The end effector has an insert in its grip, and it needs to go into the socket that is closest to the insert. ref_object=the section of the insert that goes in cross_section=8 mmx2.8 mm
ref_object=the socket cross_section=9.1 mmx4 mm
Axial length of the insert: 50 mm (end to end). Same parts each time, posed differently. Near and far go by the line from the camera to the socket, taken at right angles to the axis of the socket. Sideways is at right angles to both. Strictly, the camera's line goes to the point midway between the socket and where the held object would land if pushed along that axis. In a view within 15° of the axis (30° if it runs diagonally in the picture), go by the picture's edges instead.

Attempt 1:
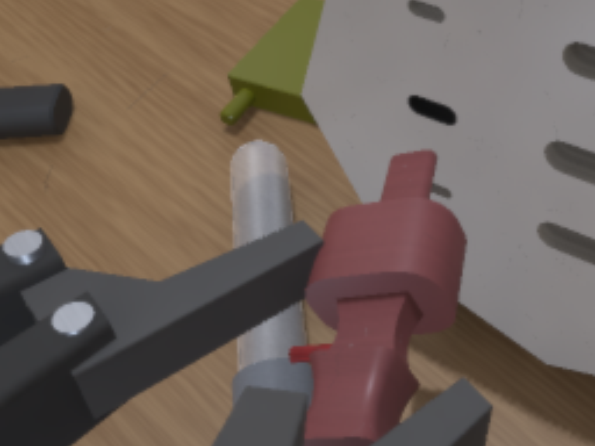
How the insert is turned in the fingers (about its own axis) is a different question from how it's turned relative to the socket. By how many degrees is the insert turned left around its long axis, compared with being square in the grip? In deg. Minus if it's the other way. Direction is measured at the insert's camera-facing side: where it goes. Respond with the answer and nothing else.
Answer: 18

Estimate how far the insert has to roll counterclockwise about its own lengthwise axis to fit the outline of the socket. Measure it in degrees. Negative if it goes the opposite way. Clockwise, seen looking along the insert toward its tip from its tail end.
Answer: -18

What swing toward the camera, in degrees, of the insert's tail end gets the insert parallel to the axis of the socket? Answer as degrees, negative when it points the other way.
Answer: -12

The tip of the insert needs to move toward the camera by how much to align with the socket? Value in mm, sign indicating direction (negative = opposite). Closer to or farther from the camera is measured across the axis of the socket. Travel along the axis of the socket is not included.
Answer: 0.7

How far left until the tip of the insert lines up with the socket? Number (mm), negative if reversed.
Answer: 2.7
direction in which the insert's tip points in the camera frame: [0.12, -0.75, 0.65]
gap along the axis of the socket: 9.2 mm

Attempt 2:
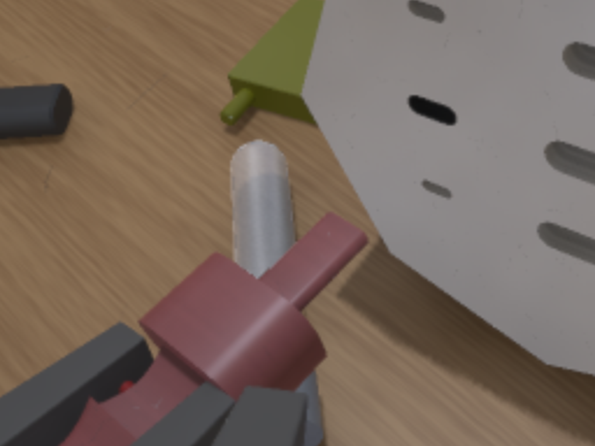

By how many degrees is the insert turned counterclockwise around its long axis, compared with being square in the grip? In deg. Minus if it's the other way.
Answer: -6

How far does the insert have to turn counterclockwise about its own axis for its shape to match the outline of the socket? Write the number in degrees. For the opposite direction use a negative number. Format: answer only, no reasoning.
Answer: 0

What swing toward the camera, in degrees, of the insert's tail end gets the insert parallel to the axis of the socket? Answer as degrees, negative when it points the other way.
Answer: 8

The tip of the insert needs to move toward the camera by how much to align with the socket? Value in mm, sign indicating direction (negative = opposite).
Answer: -1.7

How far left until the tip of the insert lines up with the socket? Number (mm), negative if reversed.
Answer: 1.7
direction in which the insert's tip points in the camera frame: [0.61, -0.65, 0.45]
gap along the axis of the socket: 27.7 mm

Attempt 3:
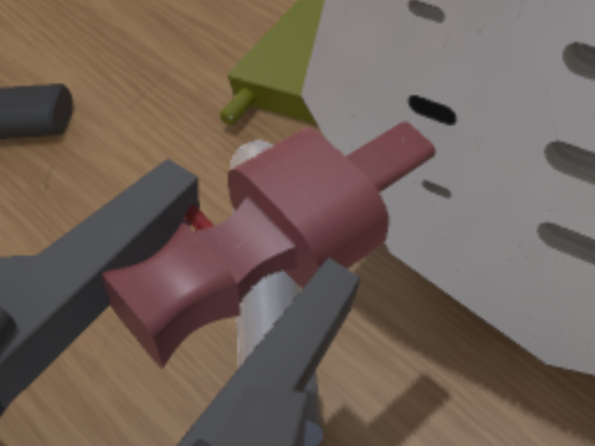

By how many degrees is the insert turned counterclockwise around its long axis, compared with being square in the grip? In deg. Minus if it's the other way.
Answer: 5

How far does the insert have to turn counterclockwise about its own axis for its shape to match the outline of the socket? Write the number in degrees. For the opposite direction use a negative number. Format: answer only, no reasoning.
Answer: 12

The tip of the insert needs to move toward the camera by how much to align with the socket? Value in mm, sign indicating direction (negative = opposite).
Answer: -1.4

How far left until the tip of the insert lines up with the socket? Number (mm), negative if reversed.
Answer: 1.3
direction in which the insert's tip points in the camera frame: [0.69, -0.50, 0.52]
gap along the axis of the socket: 7.2 mm

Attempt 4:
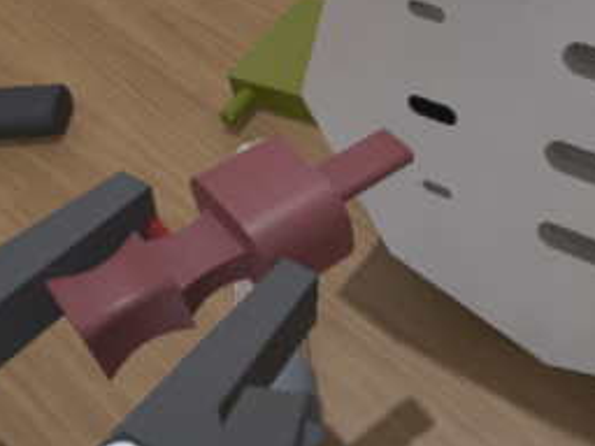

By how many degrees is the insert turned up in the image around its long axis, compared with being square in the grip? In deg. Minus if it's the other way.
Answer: 6

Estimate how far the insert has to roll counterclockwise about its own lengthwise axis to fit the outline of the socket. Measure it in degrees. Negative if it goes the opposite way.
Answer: 0

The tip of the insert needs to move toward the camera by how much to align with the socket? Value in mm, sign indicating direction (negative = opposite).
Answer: -4.2
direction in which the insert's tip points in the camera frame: [0.74, -0.49, 0.46]
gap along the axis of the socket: 12.8 mm

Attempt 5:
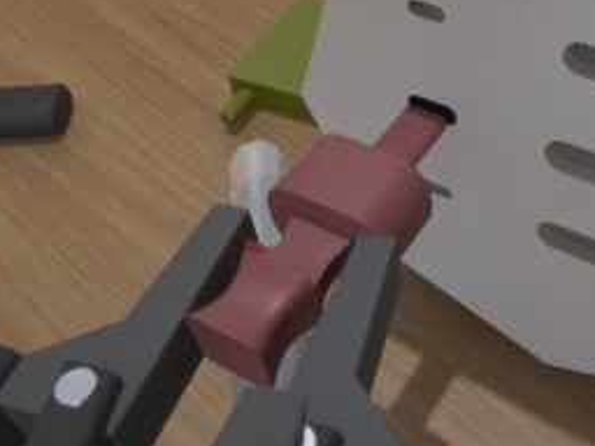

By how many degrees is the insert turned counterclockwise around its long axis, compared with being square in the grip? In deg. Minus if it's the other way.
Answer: -1

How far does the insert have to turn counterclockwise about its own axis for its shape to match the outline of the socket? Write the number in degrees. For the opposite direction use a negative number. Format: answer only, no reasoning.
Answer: 0

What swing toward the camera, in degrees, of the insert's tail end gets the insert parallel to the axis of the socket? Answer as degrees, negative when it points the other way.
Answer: 0

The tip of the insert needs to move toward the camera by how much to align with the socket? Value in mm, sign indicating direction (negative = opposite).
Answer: 0.0

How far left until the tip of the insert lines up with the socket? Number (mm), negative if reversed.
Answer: 0.0
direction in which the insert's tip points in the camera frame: [0.47, -0.67, 0.57]
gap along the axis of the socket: 1.8 mm

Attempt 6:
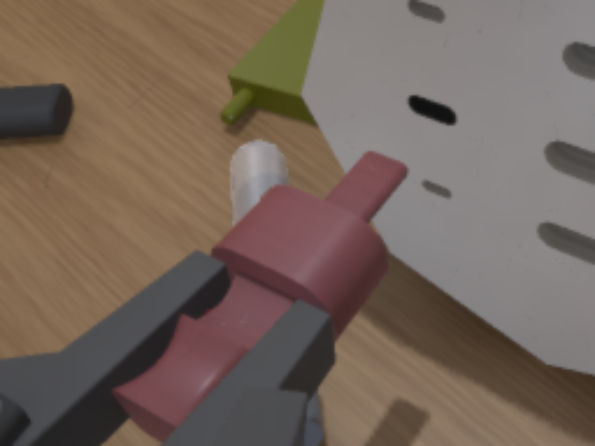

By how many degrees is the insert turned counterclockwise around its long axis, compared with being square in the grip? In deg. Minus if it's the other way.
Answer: 0

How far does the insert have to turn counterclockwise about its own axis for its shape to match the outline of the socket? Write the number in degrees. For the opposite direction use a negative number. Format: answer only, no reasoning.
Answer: 0

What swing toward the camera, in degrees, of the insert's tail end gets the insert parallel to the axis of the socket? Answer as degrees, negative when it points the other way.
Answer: 0

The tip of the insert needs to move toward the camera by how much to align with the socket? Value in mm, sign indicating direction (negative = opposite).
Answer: 0.0

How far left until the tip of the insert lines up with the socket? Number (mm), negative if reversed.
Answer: 0.0
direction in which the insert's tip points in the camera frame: [0.48, -0.67, 0.57]
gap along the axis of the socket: 13.7 mm

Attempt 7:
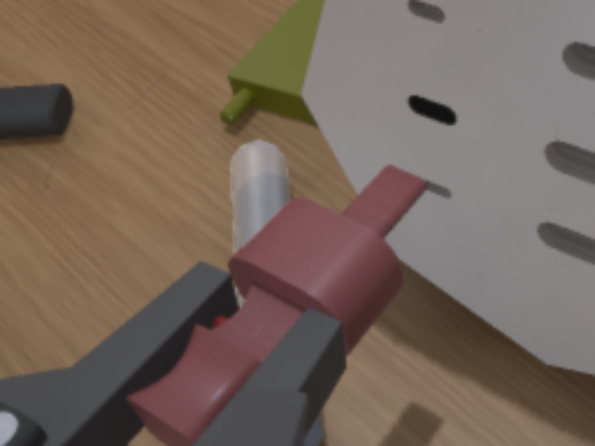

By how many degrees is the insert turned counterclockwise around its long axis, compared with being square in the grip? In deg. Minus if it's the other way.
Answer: 1

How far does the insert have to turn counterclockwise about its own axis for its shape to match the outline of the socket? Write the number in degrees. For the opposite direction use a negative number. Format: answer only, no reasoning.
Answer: -1

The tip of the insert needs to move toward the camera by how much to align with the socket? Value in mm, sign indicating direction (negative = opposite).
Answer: 0.1

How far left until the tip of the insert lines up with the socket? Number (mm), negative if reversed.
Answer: 3.7
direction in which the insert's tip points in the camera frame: [0.52, -0.65, 0.55]
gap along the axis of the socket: 13.5 mm

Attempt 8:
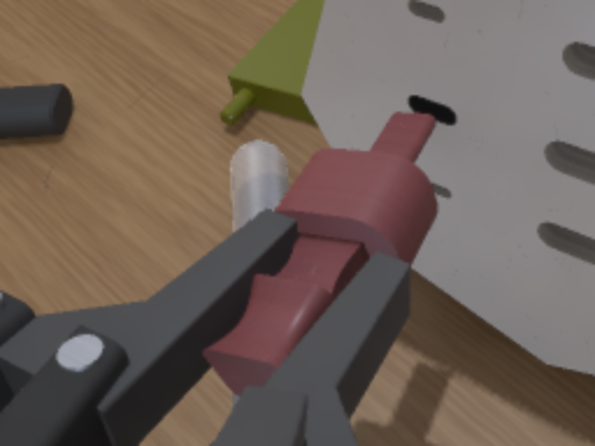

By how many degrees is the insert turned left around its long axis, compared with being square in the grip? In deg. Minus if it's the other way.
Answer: 12

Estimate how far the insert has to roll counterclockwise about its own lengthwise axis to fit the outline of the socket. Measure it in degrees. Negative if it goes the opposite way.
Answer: -12

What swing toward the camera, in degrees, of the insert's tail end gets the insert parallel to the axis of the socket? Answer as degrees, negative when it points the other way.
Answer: -5

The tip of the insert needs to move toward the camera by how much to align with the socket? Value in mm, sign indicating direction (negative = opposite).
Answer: -0.7

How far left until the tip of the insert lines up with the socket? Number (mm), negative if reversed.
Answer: -1.2
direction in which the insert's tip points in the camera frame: [0.34, -0.71, 0.62]
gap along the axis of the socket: 4.4 mm
